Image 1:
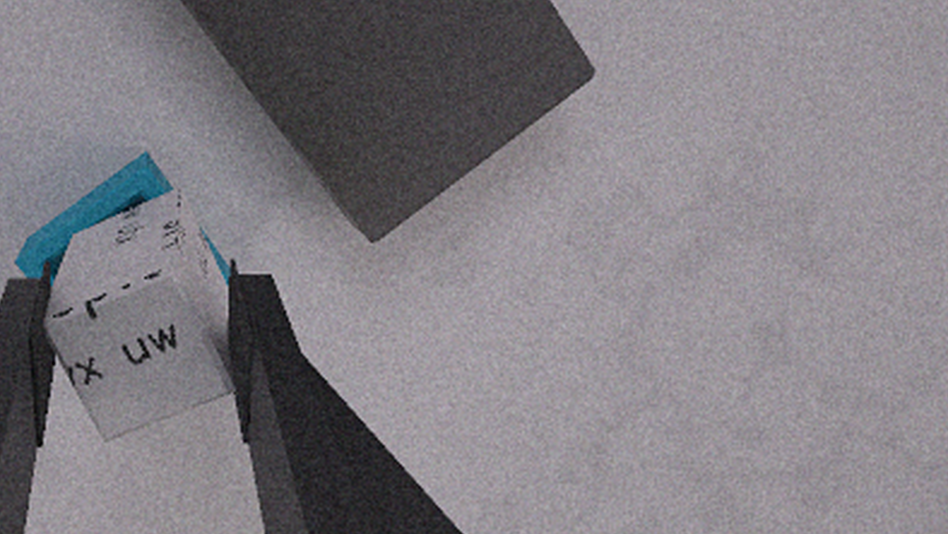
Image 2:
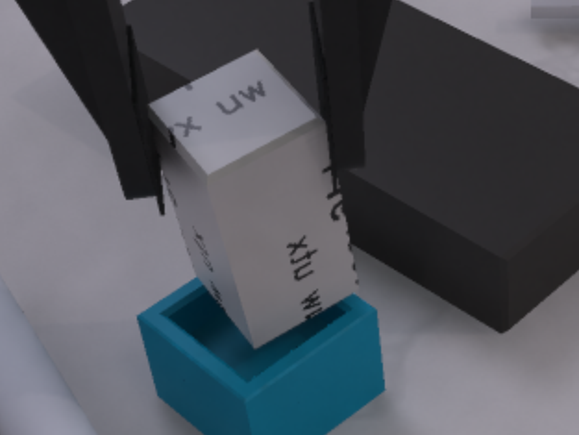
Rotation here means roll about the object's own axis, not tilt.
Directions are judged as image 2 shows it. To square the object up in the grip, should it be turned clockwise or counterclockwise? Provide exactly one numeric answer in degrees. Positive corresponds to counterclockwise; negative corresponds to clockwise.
-25
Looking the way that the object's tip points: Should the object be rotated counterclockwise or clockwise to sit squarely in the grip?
clockwise
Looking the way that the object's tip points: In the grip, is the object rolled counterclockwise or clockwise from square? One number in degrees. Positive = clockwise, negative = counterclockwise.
-25
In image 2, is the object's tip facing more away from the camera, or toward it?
away
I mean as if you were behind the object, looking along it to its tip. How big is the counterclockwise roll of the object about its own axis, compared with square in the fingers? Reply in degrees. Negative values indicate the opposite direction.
+25
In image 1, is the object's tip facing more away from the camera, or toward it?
away
